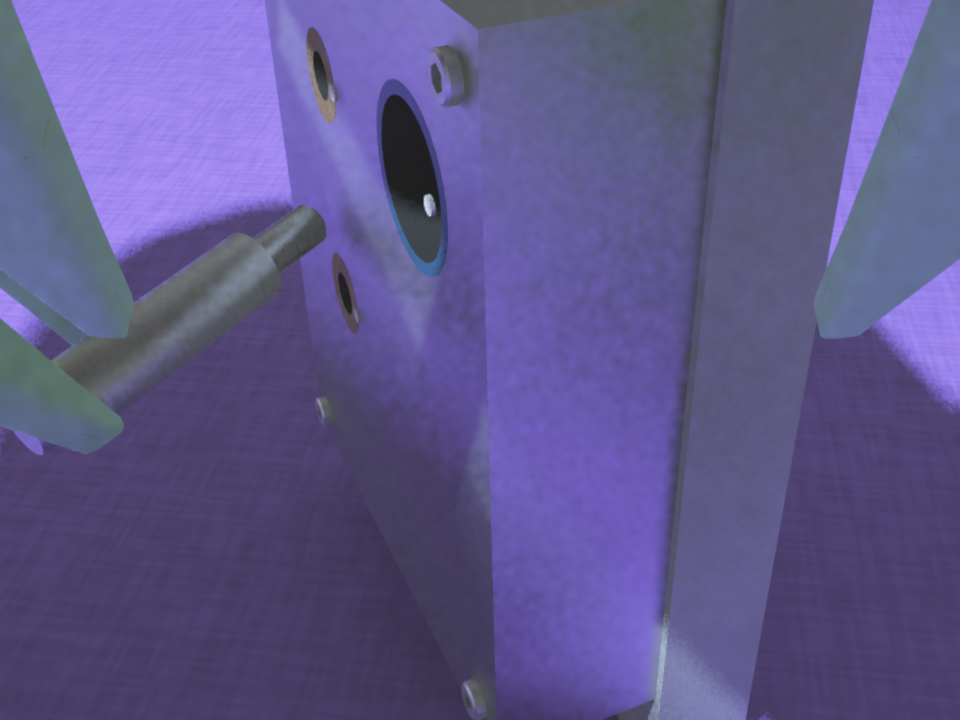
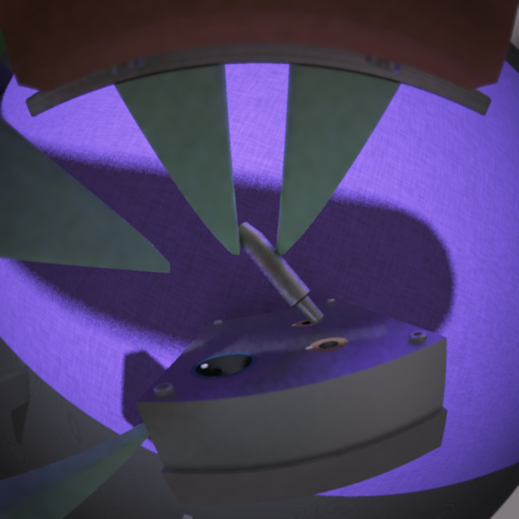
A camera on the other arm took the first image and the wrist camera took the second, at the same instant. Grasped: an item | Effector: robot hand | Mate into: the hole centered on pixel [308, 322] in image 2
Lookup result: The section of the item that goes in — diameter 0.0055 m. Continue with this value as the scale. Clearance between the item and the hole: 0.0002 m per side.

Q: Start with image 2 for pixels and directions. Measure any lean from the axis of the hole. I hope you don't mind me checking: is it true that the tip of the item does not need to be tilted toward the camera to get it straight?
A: Yes
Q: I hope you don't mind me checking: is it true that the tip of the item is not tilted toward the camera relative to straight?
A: No
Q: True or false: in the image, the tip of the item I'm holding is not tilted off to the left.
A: True
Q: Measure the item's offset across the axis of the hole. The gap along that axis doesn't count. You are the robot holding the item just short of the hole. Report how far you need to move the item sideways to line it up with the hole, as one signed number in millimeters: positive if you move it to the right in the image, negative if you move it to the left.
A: -4.3 mm
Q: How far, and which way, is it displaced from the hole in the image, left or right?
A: 4.3 mm right
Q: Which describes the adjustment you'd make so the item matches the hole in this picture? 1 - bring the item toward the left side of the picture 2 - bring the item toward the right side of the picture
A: 1
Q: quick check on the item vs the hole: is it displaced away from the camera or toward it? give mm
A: toward the camera, 9.8 mm
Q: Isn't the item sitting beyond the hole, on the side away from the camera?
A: No
